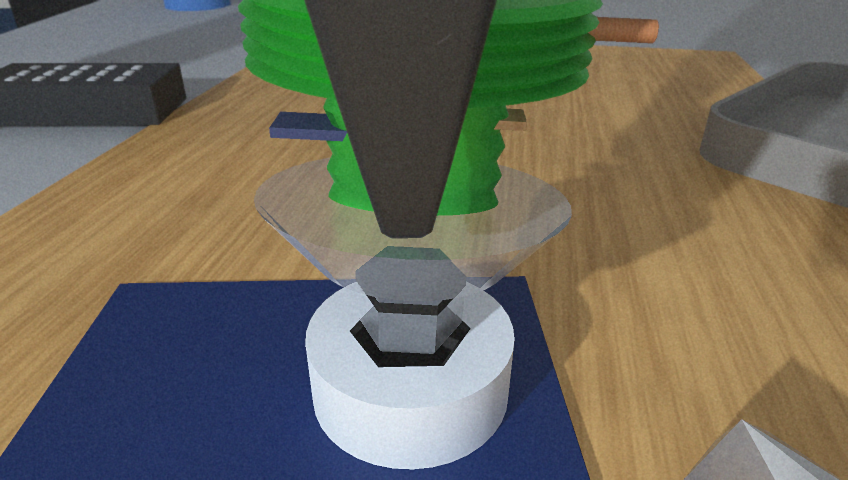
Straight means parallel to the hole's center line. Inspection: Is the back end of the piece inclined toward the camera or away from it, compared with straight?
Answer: The back end is inclined 2° toward the camera.

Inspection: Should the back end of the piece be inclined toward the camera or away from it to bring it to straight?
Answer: The back end should be inclined 2° away from the camera.

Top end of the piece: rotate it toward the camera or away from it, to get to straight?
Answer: Away

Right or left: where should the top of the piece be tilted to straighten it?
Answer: left

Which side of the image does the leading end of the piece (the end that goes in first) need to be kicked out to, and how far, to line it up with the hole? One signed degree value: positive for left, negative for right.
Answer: -2°

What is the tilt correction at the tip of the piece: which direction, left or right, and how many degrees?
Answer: Right, 2°

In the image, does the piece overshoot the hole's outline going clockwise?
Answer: Yes.
